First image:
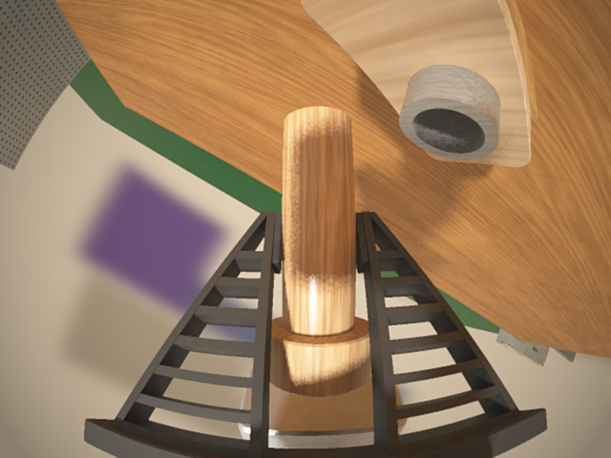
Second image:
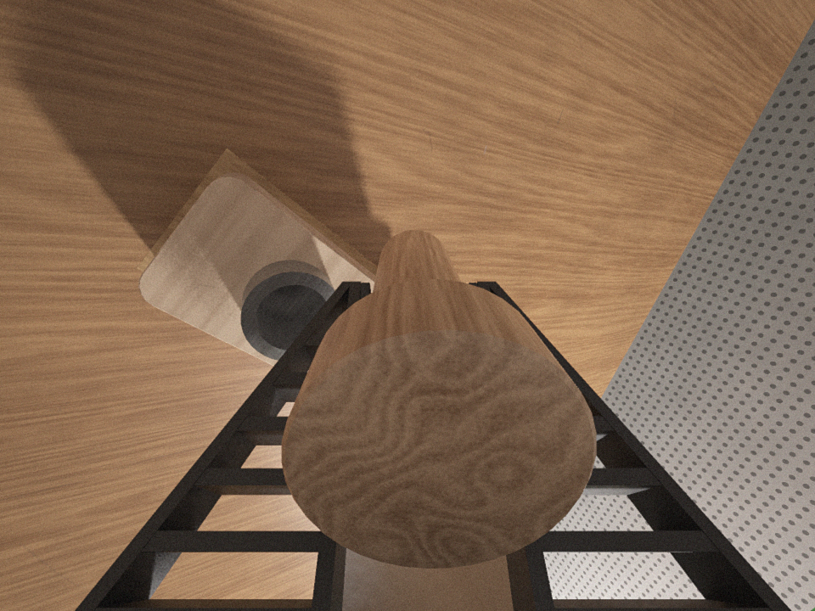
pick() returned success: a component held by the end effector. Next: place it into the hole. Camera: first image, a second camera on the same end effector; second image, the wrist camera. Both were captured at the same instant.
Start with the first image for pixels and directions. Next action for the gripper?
Swing the component's back end 20° to the left and 3° toward the viewer, pivoting on its tip. Shift the component 34.6 mm to the right and 9.4 mm toward the viewer. Then push it straight in.
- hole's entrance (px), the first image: (448, 133)
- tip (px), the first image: (317, 123)
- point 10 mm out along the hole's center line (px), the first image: (441, 166)
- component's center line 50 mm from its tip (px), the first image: (318, 303)
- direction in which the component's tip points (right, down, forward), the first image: [0.00, -1.00, 0.08]
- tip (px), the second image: (413, 264)
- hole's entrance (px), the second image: (294, 318)
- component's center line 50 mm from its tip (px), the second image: (425, 361)
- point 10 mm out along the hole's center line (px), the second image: (297, 335)
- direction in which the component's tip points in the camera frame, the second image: [0.00, -0.39, 0.92]
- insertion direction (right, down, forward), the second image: [-0.35, -0.37, 0.86]
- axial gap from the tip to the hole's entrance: 5.0 mm
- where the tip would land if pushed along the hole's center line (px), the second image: (407, 259)
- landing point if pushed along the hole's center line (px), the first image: (323, 109)
